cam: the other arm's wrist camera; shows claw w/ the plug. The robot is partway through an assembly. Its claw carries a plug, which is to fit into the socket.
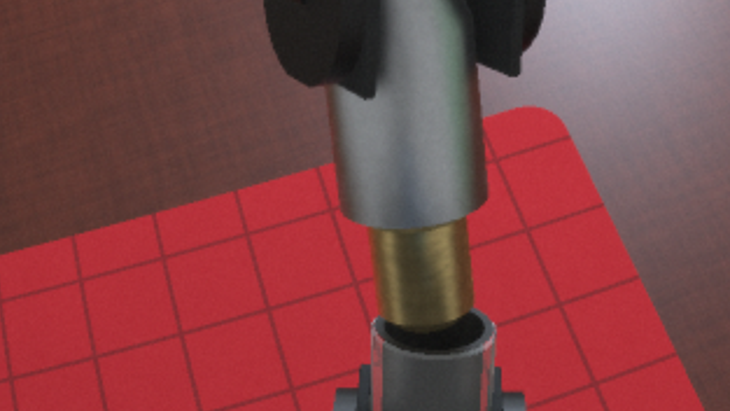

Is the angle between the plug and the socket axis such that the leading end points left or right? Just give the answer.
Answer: right
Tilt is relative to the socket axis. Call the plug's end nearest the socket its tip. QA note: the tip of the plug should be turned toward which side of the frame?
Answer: Left
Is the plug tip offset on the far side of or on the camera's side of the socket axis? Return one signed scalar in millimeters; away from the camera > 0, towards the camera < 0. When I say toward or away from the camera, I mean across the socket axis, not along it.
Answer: -1.9
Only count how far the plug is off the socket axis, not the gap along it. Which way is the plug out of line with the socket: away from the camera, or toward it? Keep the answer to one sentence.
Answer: It is out of line toward the camera.
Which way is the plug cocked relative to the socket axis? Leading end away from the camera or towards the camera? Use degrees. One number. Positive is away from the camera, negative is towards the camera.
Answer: -1
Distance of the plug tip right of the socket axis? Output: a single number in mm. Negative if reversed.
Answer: -0.8
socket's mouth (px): [434, 326]
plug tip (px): [427, 316]
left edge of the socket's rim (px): [383, 323]
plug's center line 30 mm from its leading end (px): [398, 54]
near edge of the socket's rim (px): [433, 350]
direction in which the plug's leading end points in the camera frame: [0.09, 0.98, 0.17]
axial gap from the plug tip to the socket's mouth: 2.1 mm
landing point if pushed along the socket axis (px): [426, 333]
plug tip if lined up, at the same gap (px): [434, 309]
